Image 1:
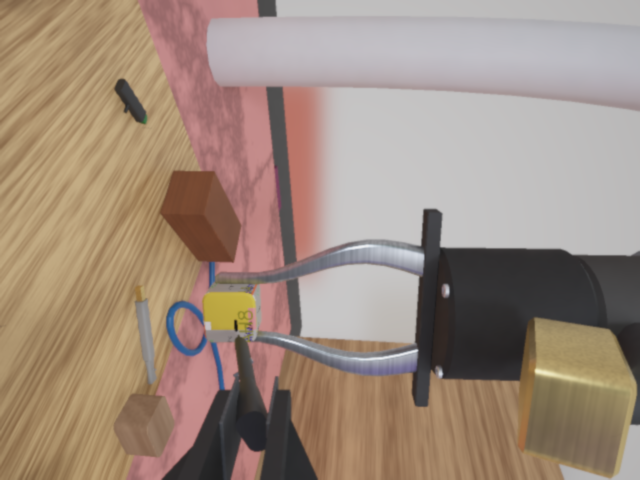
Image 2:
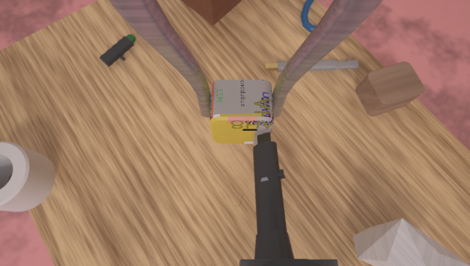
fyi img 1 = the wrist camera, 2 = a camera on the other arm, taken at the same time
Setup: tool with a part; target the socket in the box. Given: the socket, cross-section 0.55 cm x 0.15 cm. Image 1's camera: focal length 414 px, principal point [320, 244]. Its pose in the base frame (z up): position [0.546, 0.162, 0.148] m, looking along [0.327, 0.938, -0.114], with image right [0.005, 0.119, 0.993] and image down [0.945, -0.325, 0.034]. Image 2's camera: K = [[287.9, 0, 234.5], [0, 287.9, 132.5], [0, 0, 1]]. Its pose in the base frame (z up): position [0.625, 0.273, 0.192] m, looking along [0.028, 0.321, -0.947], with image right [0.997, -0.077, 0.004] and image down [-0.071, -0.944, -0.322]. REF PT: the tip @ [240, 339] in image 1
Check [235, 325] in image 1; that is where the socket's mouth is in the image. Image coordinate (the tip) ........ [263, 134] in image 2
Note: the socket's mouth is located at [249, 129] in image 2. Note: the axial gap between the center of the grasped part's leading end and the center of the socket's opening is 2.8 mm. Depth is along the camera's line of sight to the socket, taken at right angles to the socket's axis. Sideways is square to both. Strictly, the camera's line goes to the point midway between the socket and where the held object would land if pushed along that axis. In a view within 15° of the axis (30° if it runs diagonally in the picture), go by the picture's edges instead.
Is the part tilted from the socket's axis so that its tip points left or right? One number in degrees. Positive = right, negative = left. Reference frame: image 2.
-1.2
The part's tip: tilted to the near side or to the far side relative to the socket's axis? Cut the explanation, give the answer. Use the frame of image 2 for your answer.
Far side
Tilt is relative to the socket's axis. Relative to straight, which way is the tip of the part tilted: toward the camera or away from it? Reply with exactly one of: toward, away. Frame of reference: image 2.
away
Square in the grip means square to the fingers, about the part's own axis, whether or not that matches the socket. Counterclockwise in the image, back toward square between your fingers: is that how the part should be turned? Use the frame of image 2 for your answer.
No
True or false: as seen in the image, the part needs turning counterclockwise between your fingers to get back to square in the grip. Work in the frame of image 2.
False
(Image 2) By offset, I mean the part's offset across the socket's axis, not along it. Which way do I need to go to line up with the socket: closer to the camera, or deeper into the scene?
Deeper into the scene.
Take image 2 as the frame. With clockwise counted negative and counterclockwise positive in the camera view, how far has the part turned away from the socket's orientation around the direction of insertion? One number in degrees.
+24.8°
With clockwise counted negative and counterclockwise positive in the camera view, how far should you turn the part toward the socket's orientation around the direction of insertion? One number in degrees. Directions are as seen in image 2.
-24.8°
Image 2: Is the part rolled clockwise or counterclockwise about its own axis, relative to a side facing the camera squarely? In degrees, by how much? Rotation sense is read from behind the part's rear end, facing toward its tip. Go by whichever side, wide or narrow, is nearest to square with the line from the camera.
Unclear from this view: somewhere between 9.0° counterclockwise and 43.0° counterclockwise. I'd look again from closer, or from another side.
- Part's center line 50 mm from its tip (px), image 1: [253, 416]
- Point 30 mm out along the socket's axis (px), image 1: [218, 364]
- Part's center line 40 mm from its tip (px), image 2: [273, 252]
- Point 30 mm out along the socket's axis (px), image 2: [252, 215]
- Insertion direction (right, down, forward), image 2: [0.00, -0.90, 0.43]
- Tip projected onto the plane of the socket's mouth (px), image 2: [263, 127]
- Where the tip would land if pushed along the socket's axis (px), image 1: [241, 335]
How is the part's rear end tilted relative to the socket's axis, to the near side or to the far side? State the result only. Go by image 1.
Near side
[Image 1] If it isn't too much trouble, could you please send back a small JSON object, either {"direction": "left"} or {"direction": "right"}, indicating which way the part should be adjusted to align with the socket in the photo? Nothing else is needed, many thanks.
{"direction": "left"}
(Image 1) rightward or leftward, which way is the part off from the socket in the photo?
rightward
